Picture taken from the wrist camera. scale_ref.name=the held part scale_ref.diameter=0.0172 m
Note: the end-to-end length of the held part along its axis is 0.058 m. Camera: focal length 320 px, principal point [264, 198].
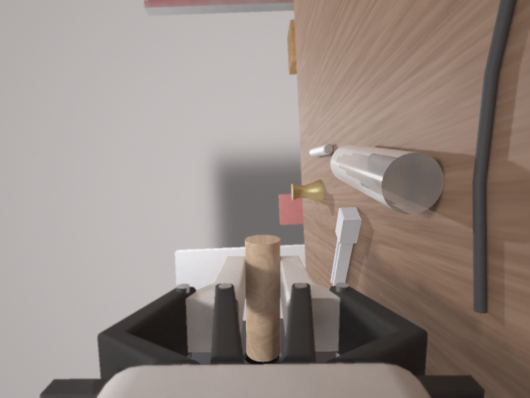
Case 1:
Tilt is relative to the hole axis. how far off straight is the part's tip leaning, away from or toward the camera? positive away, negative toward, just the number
+10°

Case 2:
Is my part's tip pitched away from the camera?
Yes.

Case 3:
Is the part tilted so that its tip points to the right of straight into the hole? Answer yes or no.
no
